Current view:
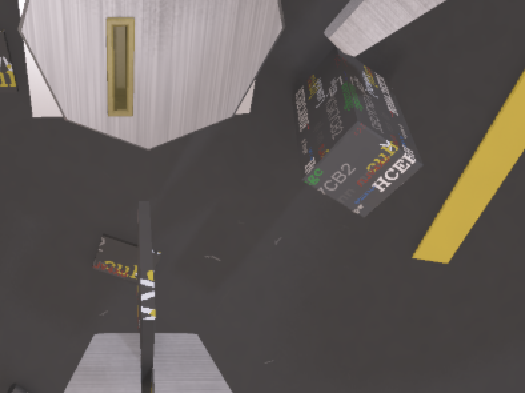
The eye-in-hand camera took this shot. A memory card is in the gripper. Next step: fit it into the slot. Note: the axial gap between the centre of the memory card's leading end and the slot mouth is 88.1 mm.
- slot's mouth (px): [120, 71]
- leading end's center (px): [142, 250]
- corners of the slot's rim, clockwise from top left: [113, 27], [127, 26], [126, 110], [114, 111]
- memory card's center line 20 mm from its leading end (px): [144, 318]
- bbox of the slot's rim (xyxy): [113, 26, 127, 111]
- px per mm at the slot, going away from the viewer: 3.2
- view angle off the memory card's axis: 38 degrees
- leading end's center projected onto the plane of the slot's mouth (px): [123, 73]
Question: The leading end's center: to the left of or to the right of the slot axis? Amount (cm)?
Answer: 0.09 cm right
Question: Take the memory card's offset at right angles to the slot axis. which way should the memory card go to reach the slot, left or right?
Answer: left
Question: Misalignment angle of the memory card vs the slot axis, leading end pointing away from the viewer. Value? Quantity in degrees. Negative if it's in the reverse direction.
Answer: 2
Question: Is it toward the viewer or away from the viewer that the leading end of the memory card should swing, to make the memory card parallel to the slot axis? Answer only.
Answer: toward
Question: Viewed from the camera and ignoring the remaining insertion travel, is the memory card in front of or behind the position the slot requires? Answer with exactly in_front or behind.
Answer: behind
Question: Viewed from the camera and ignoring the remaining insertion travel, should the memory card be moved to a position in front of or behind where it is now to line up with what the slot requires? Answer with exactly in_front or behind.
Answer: in_front
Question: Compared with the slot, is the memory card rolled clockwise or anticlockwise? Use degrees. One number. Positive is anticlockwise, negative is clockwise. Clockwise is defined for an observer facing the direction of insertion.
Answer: 0
